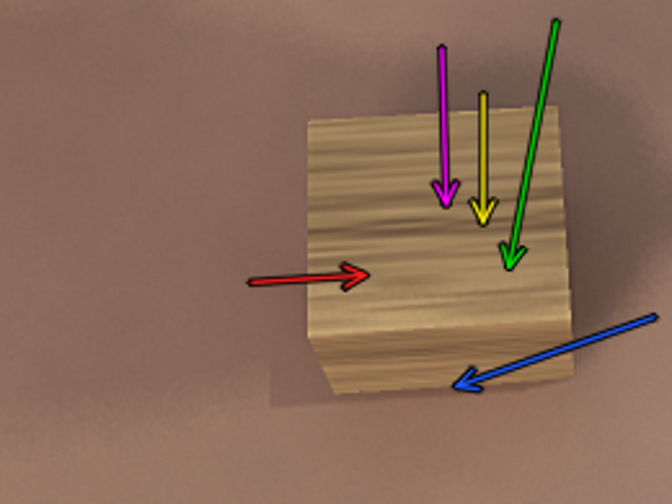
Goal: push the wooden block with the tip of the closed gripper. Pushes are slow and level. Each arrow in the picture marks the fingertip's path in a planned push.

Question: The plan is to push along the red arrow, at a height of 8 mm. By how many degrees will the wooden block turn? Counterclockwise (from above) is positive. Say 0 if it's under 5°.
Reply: 0
